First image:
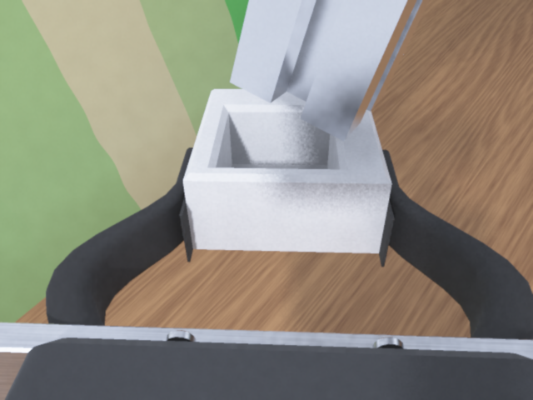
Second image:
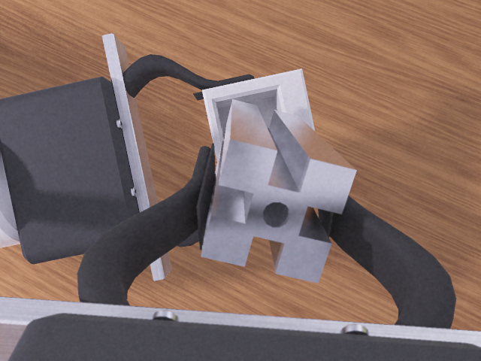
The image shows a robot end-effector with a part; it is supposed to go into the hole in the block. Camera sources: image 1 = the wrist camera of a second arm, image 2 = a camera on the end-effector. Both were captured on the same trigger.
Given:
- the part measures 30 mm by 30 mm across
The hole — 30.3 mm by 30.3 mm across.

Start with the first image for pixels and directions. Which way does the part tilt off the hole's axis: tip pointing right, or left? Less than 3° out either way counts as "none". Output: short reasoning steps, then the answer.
Tip at (311,90)
10 mm back along its center line: (324,52)
If it were straight, that would be at (313,50)
The difference has a component of 11.6 px right
At about 4.28 px/mm, that's 11.6 / 4.28 = 2.7 mm
Its rear end leans asin(2.7 / 10) = 16° that way, so its tip points left
Final answer: Left

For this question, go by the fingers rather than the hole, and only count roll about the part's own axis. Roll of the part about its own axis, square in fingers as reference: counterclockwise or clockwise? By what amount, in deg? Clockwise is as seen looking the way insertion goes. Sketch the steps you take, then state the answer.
Across its tip, its midline runs from (260,64) to (365,117)
Square in the fingers, that would run from (255,68) to (368,111)
So it's rolled about 12° clockwise
Final answer: 12° clockwise

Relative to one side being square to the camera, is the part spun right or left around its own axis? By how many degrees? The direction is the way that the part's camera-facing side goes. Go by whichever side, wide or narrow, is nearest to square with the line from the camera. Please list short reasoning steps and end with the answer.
Across its tip, its midline runs from (260,64) to (365,117)
Square to the camera, that would run from (254,70) to (368,110)
So it's rolled about 15° left
Final answer: 15° left

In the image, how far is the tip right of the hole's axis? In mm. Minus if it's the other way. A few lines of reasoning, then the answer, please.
Tip at (311,90), hole at (278,133)
Gap along the axis ≈ 12.5 mm
Pushed straight in, it lands at (309,134)
Its miss has a component of 30.5 px right
Scale that way ≈ 3.77 px/mm
Offset = 30.5 / 3.77 = 8.1 mm
Final answer: 8.1

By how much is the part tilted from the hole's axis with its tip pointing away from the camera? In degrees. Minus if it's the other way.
2

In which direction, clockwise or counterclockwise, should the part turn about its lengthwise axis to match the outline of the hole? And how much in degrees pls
26° counterclockwise

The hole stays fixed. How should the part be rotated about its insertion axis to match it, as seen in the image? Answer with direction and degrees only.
counterclockwise 26 degrees
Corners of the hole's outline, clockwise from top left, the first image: (228,107), (332,107), (340,165), (214,164)
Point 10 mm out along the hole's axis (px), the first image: (278,98)
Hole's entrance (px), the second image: (252,125)
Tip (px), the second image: (256,140)
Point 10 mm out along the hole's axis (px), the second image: (253,123)
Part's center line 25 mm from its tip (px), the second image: (260,152)
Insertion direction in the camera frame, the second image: [0.02, -0.01, 1.00]
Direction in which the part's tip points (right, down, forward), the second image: [0.00, -0.28, 0.96]
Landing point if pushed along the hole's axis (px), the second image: (255,142)
